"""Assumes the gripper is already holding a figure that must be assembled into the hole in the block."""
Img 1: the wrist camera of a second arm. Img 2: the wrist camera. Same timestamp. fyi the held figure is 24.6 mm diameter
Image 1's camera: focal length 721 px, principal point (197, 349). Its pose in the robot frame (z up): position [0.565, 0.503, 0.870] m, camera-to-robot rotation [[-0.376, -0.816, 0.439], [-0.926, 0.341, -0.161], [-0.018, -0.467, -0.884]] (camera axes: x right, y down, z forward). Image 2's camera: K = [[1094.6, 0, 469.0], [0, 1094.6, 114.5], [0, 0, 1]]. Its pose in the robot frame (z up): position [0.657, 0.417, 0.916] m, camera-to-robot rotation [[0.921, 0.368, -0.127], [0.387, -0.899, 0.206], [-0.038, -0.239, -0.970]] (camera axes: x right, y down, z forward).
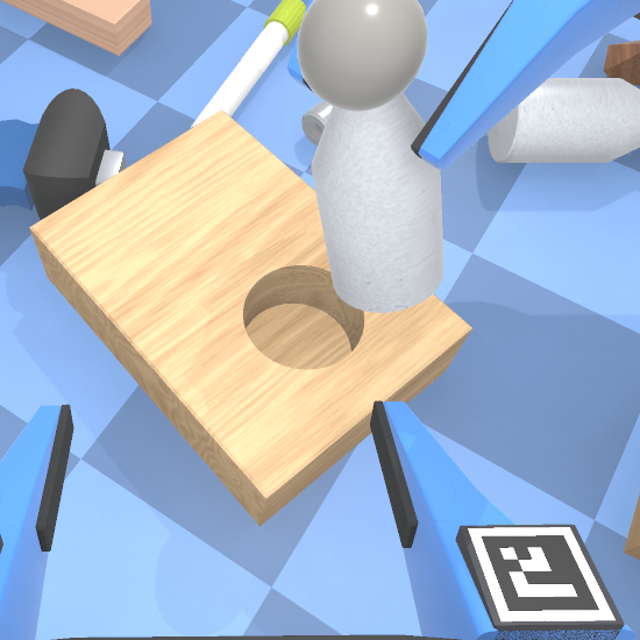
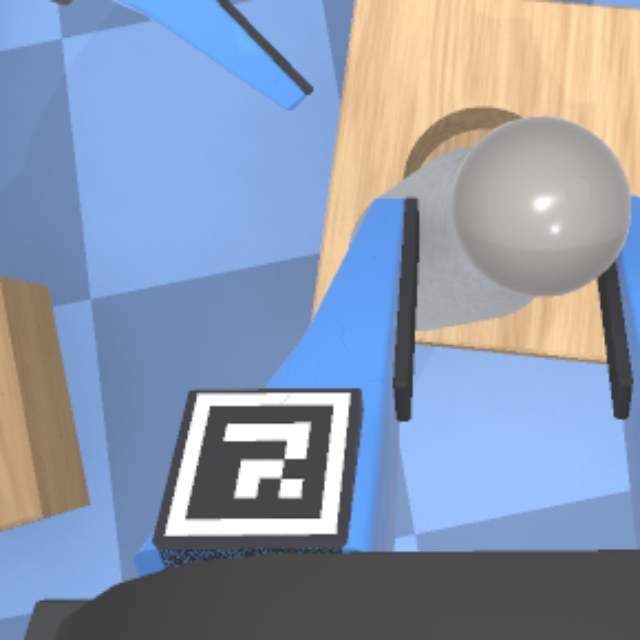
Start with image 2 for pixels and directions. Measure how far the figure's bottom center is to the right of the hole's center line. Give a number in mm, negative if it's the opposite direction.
-10.4
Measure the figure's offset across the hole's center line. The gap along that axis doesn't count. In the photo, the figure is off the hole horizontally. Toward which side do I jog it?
The right side
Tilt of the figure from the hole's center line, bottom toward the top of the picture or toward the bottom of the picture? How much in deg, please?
0 degrees
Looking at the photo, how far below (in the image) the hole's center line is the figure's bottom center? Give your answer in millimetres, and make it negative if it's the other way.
14.8
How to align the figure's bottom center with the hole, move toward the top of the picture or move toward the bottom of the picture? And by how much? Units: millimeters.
14.8 mm up
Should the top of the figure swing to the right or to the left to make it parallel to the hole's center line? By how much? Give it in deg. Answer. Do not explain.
20 degrees left
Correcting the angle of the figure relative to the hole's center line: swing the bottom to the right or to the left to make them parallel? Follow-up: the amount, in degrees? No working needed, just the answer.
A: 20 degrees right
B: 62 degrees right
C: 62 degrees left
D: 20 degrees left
A
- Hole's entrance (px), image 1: (303, 315)
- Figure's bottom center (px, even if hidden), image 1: (387, 275)
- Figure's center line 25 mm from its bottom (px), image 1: (377, 186)
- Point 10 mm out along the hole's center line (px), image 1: (308, 293)
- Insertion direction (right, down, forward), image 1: [0.02, 0.47, 0.88]
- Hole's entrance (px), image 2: (482, 184)
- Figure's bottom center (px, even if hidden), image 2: (418, 257)
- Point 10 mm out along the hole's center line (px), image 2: (480, 174)
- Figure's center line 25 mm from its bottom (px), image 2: (464, 238)
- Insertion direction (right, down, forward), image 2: [0.04, 0.24, 0.97]
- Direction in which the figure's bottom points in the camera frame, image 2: [-0.31, 0.23, 0.92]
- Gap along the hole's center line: 12.7 mm
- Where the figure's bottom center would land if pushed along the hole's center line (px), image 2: (424, 265)
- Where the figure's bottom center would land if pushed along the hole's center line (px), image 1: (376, 304)
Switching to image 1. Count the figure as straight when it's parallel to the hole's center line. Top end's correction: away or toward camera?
toward
